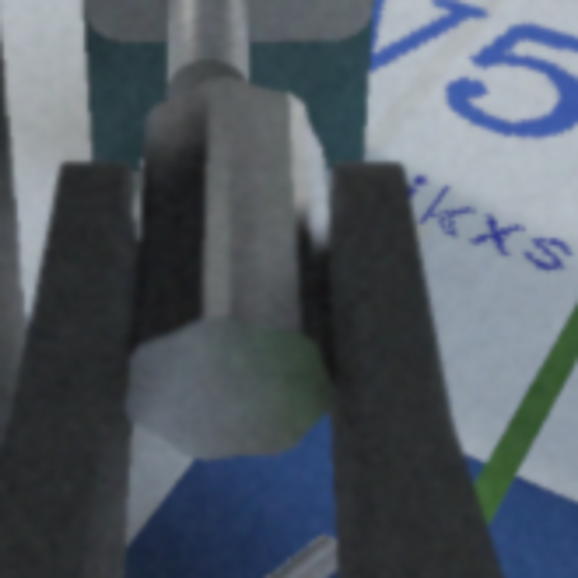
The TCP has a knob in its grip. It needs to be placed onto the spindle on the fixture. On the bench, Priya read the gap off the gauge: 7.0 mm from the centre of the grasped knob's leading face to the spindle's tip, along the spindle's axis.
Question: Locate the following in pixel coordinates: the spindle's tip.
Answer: (208, 93)
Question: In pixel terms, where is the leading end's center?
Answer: (230, 146)
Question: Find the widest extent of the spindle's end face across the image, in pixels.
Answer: 83 px
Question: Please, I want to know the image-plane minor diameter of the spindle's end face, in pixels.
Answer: 66 px
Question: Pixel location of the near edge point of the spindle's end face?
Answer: (207, 59)
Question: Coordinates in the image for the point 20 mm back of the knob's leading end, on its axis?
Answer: (229, 344)
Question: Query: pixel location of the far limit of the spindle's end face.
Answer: (209, 126)
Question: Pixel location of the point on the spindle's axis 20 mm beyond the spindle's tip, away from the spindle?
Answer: (209, 263)
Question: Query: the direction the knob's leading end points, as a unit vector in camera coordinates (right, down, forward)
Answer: [0.00, -0.57, 0.82]
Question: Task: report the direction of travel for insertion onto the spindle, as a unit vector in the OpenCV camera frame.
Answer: [-0.02, -0.53, 0.84]
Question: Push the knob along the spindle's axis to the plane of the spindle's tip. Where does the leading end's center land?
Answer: (229, 92)
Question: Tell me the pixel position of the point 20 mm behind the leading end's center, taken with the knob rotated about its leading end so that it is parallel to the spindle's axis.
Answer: (234, 334)
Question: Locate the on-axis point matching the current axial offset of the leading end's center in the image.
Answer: (208, 147)
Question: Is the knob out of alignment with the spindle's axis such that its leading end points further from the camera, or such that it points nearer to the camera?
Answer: nearer
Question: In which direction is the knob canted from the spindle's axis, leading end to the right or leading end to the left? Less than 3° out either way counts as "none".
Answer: none
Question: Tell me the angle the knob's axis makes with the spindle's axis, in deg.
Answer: 3°
